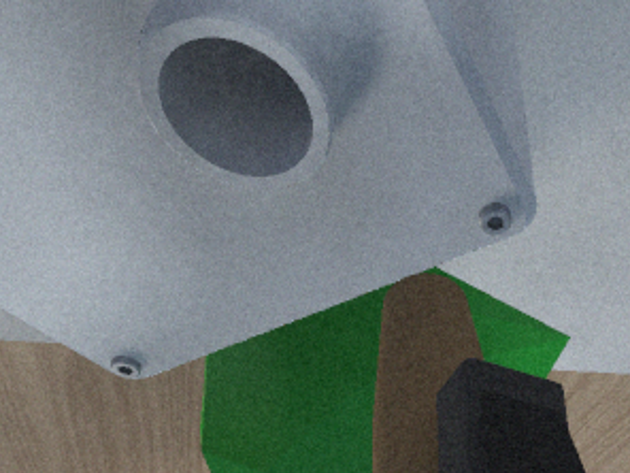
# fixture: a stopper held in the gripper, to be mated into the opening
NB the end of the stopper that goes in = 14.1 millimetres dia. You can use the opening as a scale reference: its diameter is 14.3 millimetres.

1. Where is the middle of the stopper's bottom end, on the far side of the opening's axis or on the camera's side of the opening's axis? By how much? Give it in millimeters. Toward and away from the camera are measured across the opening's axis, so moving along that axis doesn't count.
Far side, 15.5 mm

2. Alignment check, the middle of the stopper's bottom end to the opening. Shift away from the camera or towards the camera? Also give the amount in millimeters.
Towards, 15.5 mm

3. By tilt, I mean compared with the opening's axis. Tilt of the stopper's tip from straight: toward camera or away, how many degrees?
Away, 7.4°

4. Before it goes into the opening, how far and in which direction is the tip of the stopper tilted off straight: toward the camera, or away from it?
7.4° away from the camera

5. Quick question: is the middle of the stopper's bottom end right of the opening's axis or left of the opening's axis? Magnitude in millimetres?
Right, 20.9 mm

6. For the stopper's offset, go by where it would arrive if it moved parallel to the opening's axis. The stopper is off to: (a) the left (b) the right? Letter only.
b

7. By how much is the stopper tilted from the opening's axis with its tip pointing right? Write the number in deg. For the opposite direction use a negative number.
-1.5
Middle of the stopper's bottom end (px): (425, 308)
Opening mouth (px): (238, 114)
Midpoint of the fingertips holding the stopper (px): (447, 444)
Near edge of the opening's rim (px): (230, 39)
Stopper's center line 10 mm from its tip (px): (431, 367)
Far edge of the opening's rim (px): (245, 175)
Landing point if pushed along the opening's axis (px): (424, 260)
